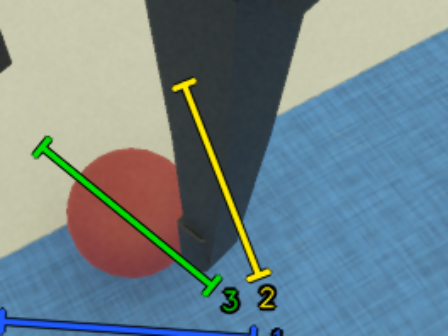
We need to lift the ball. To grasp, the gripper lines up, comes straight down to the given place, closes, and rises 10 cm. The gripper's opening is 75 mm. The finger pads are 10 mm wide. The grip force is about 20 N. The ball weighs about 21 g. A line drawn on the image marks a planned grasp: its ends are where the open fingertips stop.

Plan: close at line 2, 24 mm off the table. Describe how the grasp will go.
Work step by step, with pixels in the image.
Open fingertips: (184, 84) and (258, 275)
Way in: clear.
Between the pads: nothing. They close 5 mm to the side of it.
Answer: The fingers miss it, and close on air.
